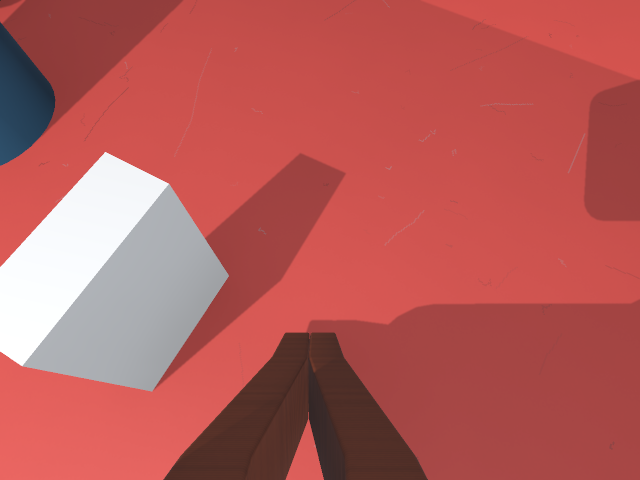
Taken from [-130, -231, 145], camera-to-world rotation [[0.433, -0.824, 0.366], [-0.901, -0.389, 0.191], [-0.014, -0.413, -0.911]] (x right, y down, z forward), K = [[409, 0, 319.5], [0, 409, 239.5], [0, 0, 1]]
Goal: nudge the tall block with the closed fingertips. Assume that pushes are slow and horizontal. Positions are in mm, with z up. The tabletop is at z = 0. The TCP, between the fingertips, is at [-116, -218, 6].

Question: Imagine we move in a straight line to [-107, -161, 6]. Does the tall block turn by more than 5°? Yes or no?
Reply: Yes

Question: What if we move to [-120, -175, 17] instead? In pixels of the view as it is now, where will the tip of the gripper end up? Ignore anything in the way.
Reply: [182, 310]

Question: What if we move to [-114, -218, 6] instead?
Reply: [312, 358]
